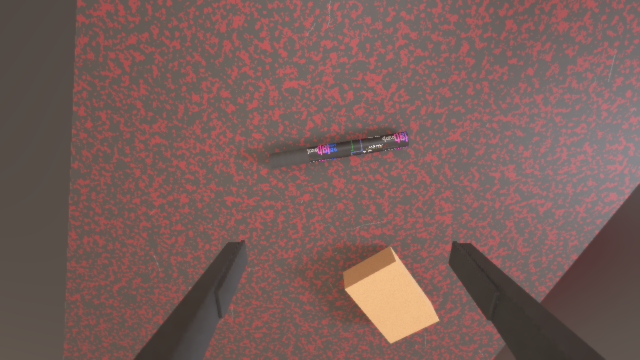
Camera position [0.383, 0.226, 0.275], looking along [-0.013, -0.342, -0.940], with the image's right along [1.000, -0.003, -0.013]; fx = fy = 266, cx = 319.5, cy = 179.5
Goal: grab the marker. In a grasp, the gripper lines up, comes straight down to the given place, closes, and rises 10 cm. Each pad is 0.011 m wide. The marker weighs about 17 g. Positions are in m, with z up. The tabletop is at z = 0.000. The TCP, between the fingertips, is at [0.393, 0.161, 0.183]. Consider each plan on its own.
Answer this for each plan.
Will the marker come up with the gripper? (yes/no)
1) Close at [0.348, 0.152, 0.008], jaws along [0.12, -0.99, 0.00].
yes
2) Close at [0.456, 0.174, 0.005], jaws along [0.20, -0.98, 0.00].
yes
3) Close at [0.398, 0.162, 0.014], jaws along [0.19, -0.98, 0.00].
no
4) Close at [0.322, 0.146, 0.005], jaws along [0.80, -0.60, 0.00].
no
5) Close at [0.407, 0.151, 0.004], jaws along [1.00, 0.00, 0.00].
no
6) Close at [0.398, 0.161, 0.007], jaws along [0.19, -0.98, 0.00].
yes
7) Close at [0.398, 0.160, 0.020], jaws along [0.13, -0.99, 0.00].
no
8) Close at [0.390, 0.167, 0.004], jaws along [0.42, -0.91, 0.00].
yes
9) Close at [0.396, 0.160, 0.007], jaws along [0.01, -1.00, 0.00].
yes
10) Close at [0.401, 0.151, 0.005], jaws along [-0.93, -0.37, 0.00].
no
